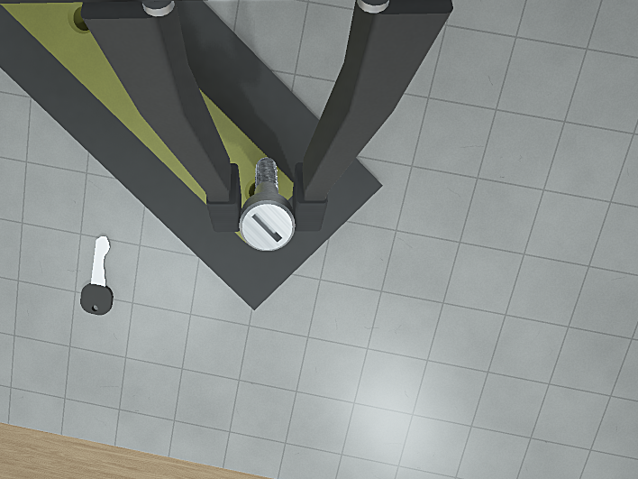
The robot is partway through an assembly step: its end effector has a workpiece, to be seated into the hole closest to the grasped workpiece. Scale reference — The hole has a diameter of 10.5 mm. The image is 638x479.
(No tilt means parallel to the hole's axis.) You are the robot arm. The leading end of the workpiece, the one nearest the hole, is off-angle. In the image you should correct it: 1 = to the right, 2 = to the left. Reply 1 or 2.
1
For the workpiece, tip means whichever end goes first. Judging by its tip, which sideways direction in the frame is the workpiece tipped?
Left
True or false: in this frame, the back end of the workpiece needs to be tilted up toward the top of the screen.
True
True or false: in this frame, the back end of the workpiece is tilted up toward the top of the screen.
False
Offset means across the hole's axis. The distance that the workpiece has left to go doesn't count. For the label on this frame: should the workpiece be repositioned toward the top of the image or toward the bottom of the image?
Bottom
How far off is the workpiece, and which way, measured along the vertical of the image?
11.7 mm toward the top
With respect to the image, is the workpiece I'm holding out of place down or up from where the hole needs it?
up
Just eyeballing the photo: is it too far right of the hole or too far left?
It's too far right.
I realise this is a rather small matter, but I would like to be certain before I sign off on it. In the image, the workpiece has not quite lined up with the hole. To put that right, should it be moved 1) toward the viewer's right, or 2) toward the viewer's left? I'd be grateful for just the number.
2
